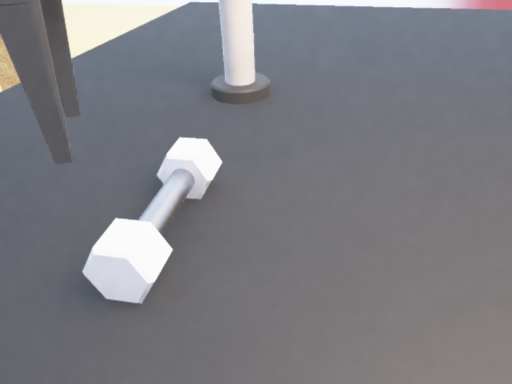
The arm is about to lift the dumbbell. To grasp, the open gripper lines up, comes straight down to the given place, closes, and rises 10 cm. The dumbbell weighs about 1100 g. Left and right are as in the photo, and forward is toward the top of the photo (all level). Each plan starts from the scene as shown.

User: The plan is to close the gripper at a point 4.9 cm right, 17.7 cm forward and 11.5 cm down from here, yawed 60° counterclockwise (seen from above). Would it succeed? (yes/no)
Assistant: no

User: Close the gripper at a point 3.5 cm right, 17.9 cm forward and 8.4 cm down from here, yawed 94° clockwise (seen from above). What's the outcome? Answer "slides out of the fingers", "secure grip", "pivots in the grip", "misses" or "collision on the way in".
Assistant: misses
